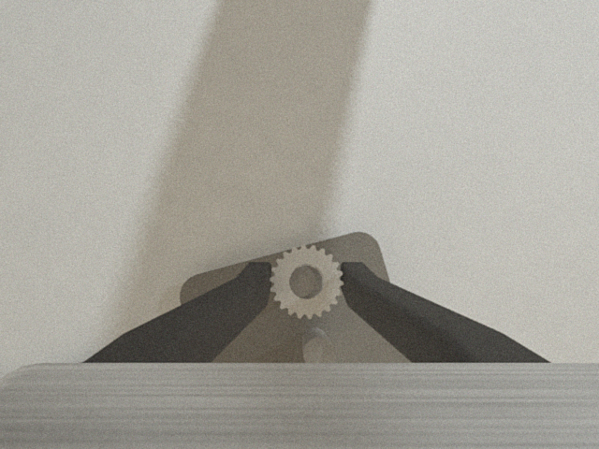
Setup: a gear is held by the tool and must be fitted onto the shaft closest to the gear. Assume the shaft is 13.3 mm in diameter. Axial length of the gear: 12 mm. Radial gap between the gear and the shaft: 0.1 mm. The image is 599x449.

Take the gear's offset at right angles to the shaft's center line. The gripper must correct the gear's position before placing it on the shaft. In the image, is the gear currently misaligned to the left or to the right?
To the right
